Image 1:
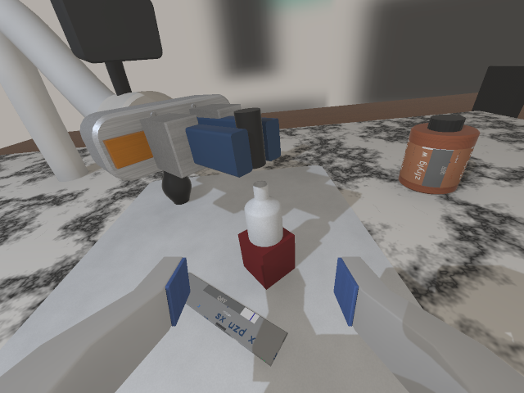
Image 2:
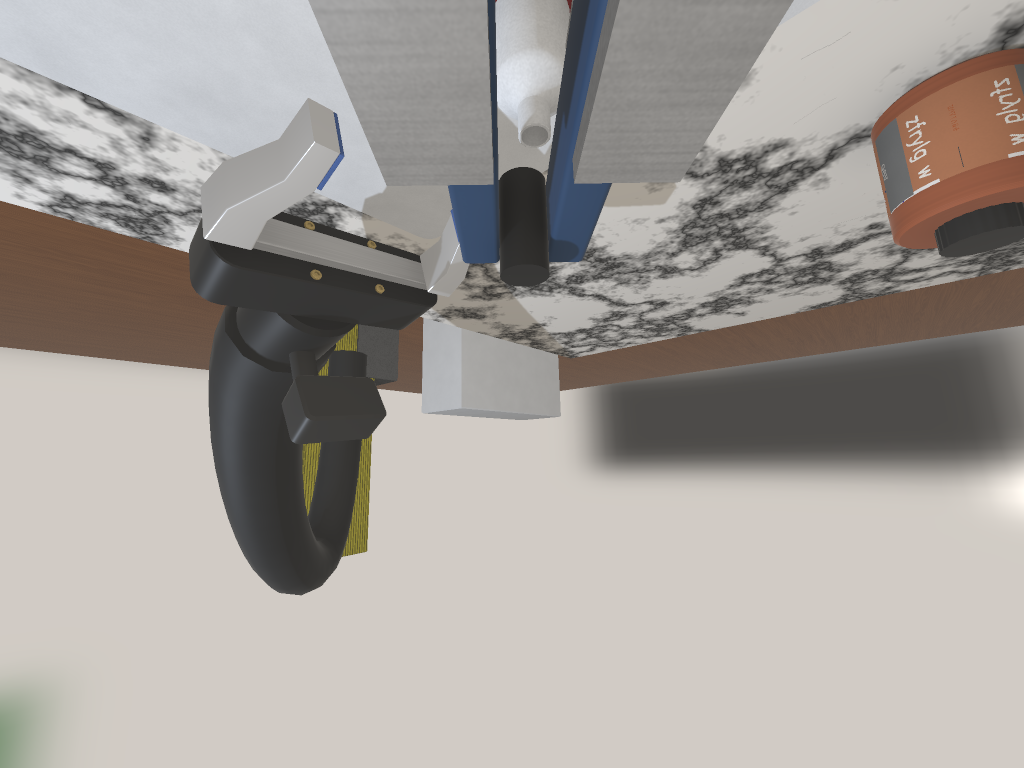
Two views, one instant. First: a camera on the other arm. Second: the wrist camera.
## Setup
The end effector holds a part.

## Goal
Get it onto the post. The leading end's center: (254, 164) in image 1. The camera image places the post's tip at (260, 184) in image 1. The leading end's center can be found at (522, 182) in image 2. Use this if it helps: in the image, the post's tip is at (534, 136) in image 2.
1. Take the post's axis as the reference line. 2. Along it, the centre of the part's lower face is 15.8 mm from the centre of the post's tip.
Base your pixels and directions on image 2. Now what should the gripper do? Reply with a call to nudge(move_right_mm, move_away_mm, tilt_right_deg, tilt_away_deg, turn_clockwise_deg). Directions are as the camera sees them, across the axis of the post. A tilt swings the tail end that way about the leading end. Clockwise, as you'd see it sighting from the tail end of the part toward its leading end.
nudge(4.5, -0.5, 0, 1, 0)
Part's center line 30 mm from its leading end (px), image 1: (247, 113)
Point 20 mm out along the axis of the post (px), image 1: (257, 155)
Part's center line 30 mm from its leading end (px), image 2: (524, 271)
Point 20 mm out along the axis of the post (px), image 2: (536, 193)
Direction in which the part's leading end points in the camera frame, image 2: [-0.02, -0.98, 0.21]
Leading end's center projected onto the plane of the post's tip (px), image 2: (520, 138)
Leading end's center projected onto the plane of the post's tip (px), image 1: (256, 187)

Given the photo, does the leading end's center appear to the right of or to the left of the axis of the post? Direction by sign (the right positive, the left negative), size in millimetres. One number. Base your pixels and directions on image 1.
-3

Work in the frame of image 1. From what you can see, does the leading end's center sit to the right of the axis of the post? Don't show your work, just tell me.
No
